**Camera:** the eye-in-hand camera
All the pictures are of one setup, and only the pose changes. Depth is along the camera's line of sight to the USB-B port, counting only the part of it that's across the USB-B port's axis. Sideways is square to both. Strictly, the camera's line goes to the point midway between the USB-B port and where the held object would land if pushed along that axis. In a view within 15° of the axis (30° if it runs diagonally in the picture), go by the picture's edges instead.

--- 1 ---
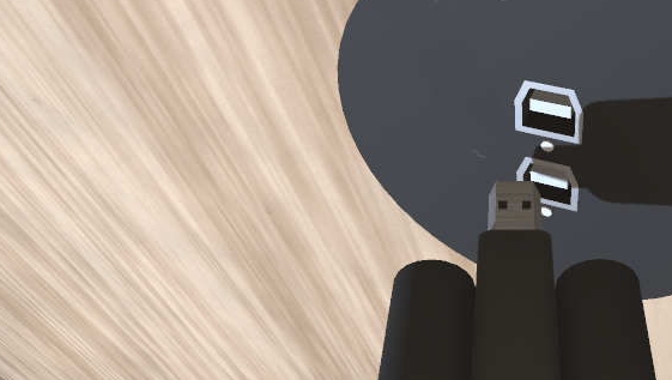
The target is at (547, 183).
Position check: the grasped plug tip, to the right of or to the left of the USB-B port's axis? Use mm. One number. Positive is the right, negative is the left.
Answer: -3.7
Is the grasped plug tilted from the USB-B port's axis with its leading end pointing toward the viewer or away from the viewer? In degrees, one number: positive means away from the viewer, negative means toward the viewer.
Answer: 11.8
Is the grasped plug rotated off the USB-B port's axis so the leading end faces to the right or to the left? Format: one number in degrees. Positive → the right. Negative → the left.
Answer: -17.5
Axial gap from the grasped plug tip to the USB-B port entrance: 7.5 mm

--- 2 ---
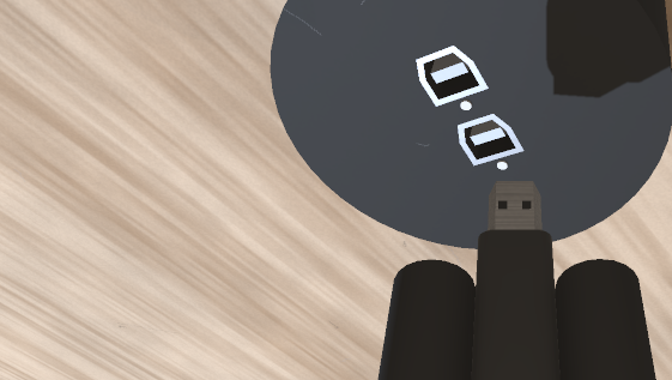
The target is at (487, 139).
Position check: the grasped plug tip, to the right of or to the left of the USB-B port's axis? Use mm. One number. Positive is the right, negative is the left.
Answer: 6.2
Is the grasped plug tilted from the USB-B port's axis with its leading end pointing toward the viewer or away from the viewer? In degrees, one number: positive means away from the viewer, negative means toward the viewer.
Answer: 3.7
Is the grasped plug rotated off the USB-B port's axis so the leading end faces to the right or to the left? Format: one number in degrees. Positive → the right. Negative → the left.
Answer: -5.1
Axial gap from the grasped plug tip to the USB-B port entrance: 22.3 mm

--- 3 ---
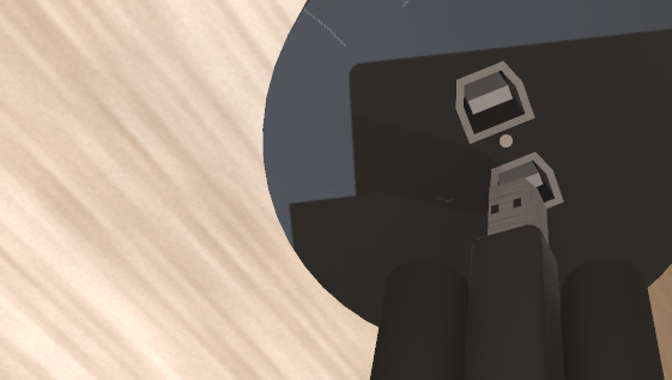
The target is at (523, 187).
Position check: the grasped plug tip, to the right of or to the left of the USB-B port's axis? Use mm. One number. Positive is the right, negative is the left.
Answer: -1.9
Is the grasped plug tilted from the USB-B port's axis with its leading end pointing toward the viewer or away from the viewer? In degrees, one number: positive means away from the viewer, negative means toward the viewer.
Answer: -12.7
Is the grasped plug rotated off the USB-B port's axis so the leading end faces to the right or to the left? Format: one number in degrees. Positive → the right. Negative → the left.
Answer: 16.5
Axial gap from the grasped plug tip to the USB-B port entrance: 1.9 mm

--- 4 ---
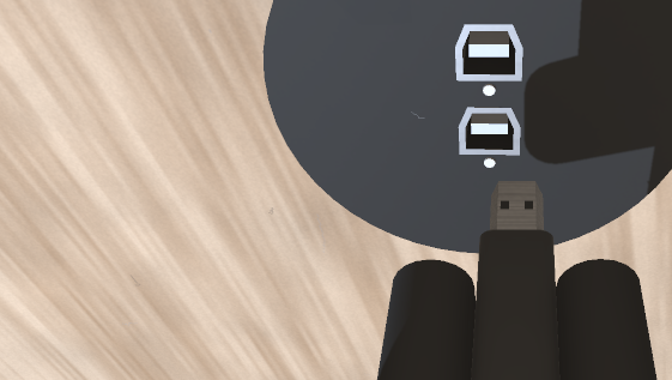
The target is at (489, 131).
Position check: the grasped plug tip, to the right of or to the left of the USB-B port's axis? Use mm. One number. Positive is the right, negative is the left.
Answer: 4.8
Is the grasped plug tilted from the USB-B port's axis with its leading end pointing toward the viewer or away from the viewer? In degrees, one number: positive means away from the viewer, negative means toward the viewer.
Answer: 0.0
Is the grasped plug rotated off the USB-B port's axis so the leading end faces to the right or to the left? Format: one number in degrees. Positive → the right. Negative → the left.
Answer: 0.4
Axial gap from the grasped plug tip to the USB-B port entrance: 16.3 mm

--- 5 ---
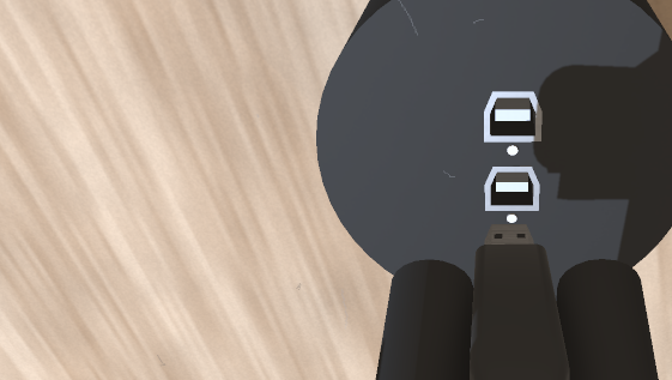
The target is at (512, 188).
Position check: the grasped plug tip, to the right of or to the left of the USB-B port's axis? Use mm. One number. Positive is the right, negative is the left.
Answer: -0.8
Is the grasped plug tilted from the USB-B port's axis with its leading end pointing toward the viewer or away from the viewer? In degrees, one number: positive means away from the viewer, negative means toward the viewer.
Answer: 13.2
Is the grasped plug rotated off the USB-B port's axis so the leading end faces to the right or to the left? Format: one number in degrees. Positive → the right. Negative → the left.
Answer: -1.1
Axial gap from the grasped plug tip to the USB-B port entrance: 24.3 mm

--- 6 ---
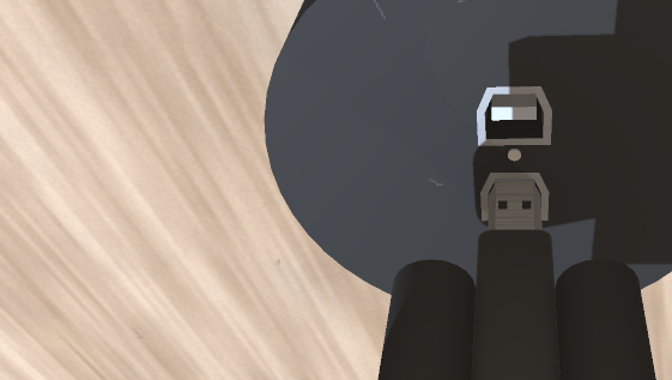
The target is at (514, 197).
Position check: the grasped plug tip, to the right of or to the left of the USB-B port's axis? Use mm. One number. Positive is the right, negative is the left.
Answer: 0.0
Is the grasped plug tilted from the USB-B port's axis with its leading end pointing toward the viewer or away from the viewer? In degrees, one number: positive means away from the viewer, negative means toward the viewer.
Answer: 0.0
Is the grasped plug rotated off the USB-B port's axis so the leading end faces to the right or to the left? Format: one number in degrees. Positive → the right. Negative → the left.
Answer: 0.0
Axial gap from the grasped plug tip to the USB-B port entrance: 0.1 mm

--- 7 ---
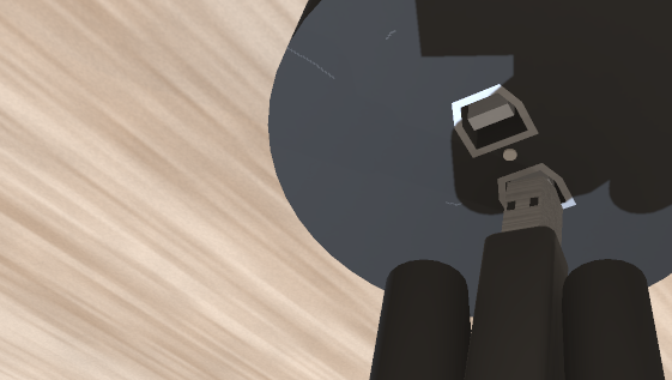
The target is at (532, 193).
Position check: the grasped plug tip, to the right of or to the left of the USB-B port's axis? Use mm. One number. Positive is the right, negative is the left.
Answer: -0.1
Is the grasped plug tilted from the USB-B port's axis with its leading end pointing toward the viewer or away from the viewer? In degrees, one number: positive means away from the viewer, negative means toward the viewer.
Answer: -1.4
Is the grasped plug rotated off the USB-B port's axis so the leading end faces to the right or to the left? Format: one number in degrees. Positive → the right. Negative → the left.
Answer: 4.6
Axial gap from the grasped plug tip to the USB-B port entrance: 0.5 mm

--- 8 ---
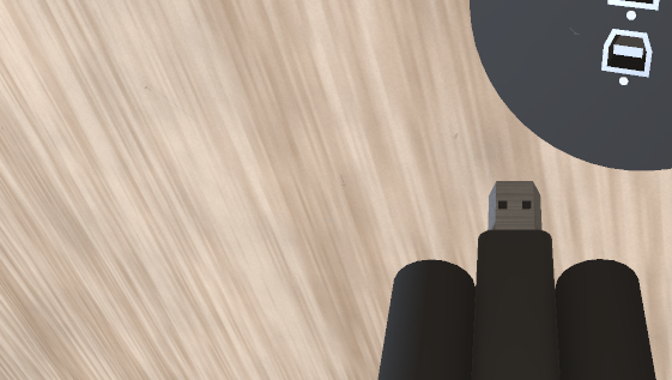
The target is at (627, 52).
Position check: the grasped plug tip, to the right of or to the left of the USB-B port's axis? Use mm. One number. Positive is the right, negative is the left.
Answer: -4.1
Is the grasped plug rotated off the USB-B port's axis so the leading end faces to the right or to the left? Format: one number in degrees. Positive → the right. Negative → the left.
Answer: -20.7
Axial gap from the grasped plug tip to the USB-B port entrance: 62.0 mm
